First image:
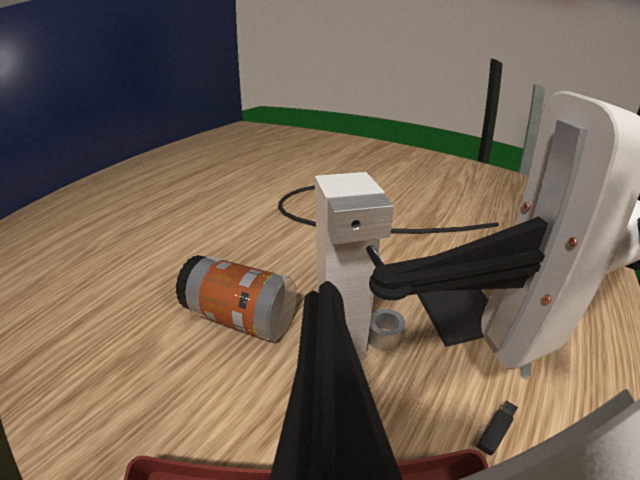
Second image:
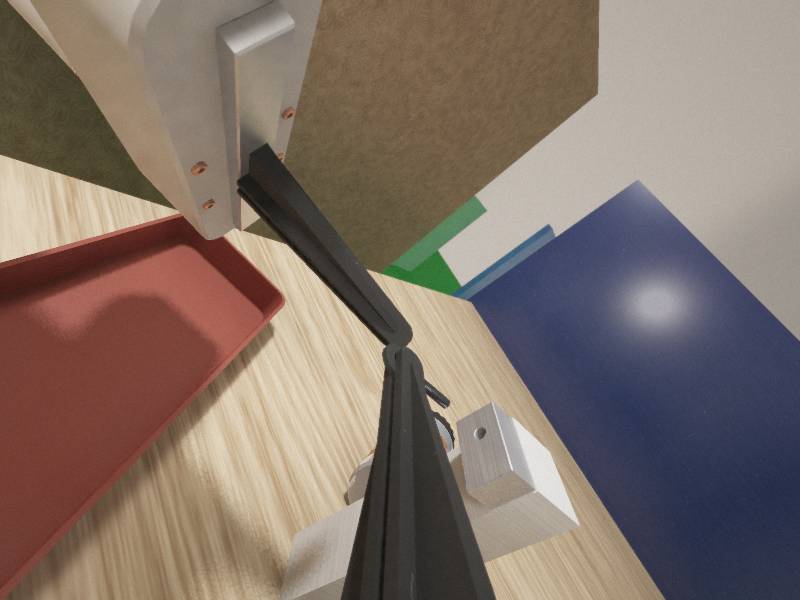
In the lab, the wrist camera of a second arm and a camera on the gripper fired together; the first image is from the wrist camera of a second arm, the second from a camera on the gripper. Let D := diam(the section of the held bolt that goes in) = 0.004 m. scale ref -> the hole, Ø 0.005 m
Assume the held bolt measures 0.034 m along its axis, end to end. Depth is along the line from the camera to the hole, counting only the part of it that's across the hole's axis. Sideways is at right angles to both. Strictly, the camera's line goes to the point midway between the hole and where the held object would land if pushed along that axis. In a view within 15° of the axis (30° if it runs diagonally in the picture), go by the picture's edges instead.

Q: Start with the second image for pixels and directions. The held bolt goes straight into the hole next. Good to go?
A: Yes. It's lined up and straight, so push it straight in.
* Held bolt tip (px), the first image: (369, 248)
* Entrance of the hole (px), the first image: (355, 224)
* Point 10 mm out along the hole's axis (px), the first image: (362, 234)
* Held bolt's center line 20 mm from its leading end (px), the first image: (385, 275)
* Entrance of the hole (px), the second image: (480, 433)
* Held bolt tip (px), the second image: (446, 404)
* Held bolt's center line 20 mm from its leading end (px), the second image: (411, 374)
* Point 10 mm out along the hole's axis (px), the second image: (465, 420)
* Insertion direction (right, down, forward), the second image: [0.67, 0.64, 0.38]
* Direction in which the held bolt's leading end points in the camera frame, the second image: [0.67, 0.64, 0.38]
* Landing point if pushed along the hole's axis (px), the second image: (480, 433)
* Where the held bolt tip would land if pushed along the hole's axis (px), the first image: (355, 224)
